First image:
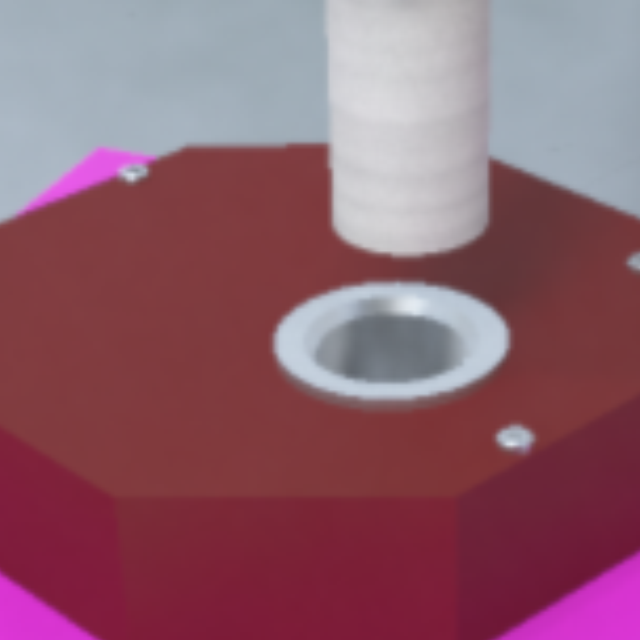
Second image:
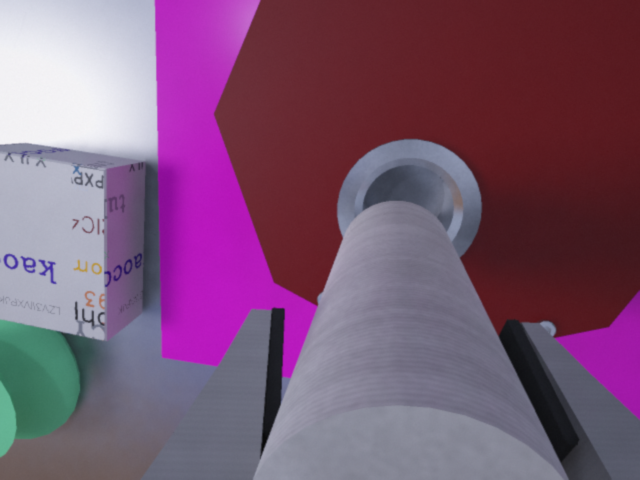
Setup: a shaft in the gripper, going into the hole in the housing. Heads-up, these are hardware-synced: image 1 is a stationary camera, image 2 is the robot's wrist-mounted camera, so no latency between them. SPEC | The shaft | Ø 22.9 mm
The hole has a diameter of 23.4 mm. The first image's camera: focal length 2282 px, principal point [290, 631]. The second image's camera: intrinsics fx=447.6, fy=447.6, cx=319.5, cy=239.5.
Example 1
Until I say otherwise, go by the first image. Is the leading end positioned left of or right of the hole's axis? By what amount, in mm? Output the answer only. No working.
right, 3.2 mm
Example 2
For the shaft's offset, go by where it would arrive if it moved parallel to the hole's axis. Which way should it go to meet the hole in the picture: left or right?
Left
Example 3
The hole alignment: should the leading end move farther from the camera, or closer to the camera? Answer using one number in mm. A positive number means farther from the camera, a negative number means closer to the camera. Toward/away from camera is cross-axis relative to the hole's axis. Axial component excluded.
4.5
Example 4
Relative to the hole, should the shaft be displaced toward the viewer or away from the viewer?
Away from the viewer
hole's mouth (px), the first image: [391, 338]
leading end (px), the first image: [410, 218]
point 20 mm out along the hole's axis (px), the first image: [389, 221]
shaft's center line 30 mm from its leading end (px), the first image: [408, 22]
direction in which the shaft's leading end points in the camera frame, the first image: [0.04, 0.80, 0.60]
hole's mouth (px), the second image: [407, 211]
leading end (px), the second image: [395, 254]
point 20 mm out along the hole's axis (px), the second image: [411, 231]
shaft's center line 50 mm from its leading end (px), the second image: [401, 395]
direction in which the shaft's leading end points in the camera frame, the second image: [0.15, -0.26, 0.95]
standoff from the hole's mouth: 22.6 mm
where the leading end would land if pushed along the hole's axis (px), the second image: [394, 228]
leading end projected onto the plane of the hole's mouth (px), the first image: [411, 352]
